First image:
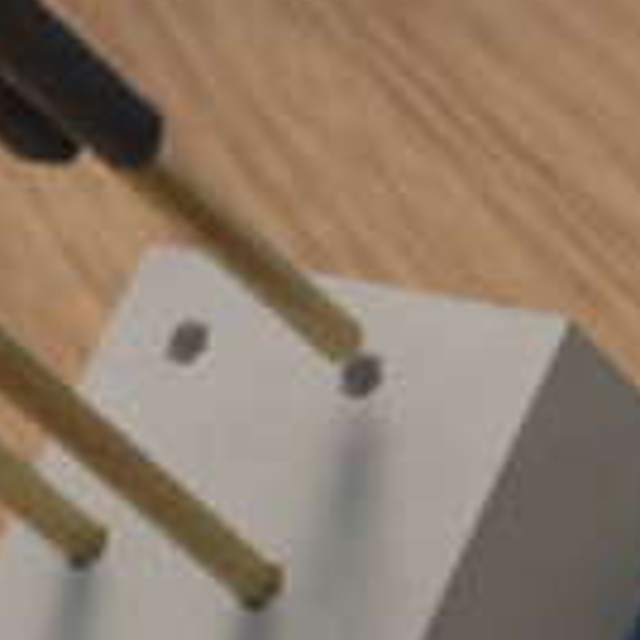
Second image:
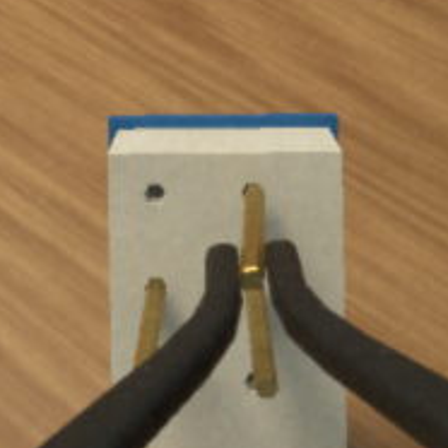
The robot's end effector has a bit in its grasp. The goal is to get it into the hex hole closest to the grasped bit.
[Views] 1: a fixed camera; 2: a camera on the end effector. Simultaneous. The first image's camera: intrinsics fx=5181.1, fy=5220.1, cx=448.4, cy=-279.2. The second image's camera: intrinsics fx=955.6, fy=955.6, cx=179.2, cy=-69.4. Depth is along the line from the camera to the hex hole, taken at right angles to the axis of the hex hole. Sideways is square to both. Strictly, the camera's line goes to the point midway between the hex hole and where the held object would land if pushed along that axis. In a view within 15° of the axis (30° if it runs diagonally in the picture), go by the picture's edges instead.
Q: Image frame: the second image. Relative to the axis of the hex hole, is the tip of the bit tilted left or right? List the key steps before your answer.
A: Tip at (254, 192)
30 mm back along its center line: (253, 243)
If it were straight, that would be at (263, 242)
The difference has a component of 10.1 px left
At about 6.06 px/mm, that's 10.1 / 6.06 = 1.7 mm
Its tail end leans asin(1.7 / 30) = 3° that way, so its tip points right
Answer: right
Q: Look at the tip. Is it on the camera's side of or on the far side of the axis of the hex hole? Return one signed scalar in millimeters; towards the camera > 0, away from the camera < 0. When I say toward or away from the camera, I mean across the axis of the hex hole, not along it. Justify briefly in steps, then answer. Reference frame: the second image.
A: The second image: tip at (254, 192), hex hole at (252, 193)
The first image: tip at (347, 345), hex hole at (359, 377)
Let g be the gap along the axis, d the offset away from the second image's camera, and s the offset to the right in the second image
s ≈ 0.5 mm
In the second image it looks -0.2 mm out along the axis: 0.27 g + 0.96 d = -0.2
In the first image it looks 2.4 mm out along the axis: 0.72 g - 0.37 d - 0.59 s = 2.4
Solving: g = 3.2 mm, d = -1.1 mm
Answer: 1.1
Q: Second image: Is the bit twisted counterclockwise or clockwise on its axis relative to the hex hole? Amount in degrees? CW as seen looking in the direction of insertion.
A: Unclear from this view: somewhere between 13 degrees clockwise and 17 degrees counterclockwise. A closer look or another angle would help.
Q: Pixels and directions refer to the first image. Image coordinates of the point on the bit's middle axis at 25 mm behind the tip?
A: (164, 184)
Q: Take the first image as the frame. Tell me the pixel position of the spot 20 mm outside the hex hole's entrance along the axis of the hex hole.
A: (225, 251)
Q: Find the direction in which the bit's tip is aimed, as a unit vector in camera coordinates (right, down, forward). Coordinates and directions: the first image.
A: [0.56, 0.57, 0.60]
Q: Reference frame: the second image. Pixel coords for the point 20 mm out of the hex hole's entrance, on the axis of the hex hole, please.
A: (257, 224)
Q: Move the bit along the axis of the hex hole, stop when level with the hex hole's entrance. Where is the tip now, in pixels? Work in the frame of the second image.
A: (254, 187)
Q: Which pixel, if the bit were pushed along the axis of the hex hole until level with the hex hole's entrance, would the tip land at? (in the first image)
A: (368, 365)
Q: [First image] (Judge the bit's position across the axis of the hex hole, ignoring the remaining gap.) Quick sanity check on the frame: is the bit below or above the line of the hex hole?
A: Above
